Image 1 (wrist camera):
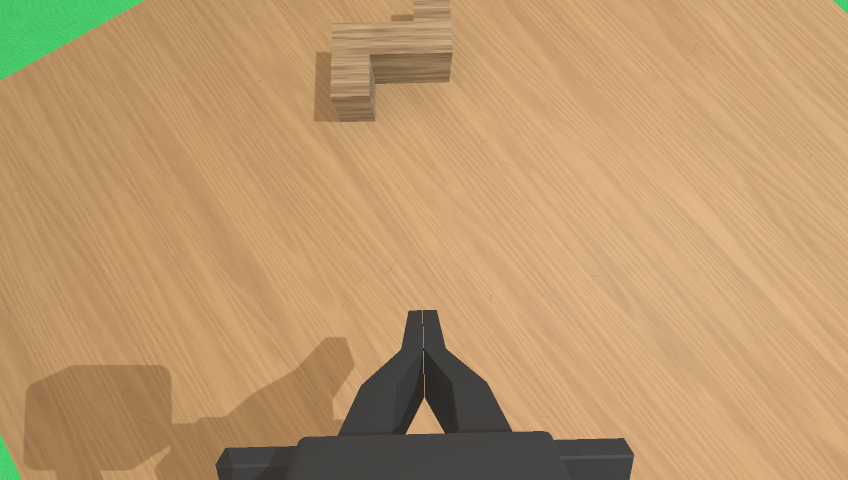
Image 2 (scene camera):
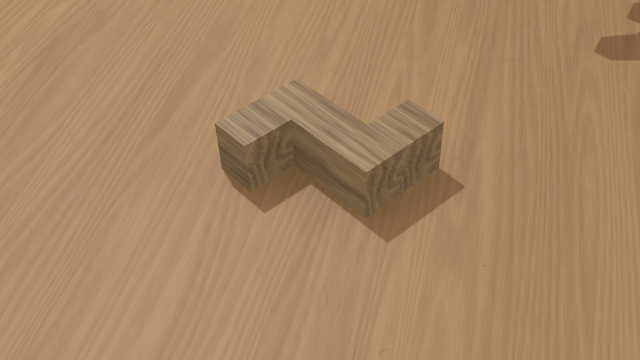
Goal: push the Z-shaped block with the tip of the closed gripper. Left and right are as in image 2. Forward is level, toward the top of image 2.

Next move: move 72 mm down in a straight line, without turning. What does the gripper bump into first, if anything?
Nothing
